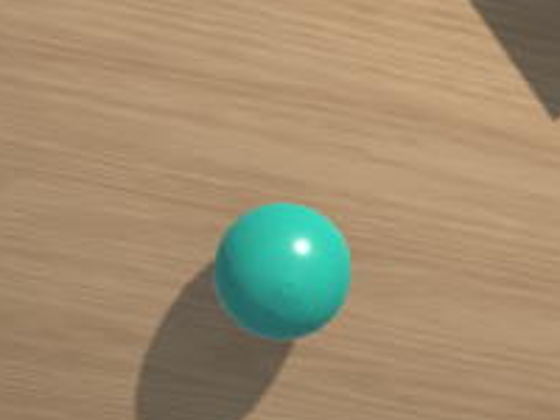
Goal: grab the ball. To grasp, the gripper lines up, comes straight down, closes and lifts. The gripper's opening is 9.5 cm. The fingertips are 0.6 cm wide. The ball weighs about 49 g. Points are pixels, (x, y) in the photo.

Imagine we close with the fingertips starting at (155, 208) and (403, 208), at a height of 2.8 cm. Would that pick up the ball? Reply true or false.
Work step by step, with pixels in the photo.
Way in: clear.
The fingers overlap it by 1.4 cm from their tips.
They meet a corner or a slope.
That's too steep for friction to hold.
Answer: false
